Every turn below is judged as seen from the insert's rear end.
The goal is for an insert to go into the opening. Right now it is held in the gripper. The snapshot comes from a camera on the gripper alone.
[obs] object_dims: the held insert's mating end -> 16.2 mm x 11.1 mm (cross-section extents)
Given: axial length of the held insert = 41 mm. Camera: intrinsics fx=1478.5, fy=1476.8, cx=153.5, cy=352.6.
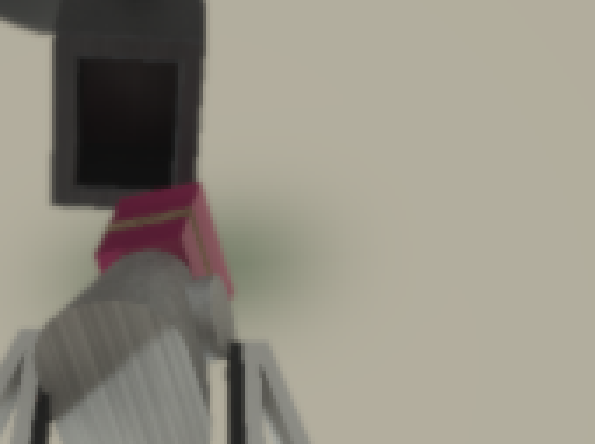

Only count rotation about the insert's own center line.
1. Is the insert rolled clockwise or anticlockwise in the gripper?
Anticlockwise

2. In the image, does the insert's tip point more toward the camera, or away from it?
Away
